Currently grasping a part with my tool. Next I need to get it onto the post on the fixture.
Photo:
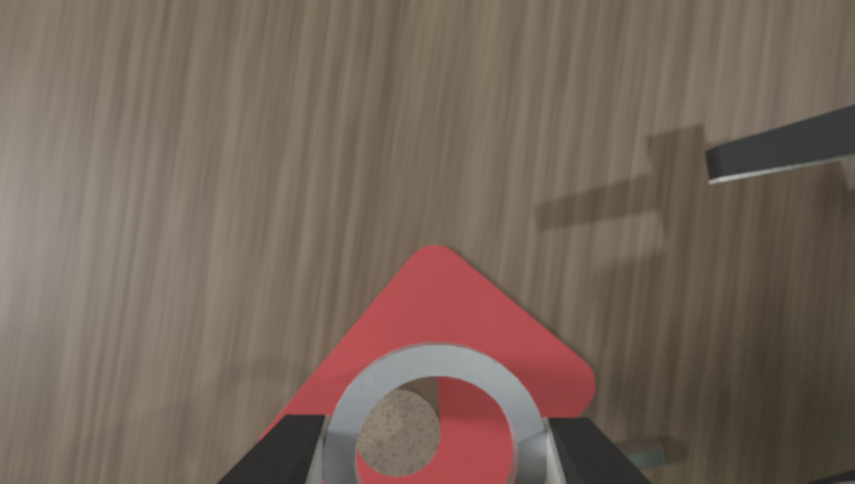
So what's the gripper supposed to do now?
Swing the part's tail end 4° left, pivoting on its leading end. Move the part 7.7 mm left and 6.9 mm farther from the camera. Then push it straight on.
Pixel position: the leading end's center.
(435, 449)
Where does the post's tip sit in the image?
(397, 432)
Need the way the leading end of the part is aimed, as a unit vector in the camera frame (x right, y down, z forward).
[-0.07, 0.04, 1.00]
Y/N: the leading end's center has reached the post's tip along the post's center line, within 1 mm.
no
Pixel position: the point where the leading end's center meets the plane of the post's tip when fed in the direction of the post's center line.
(434, 405)
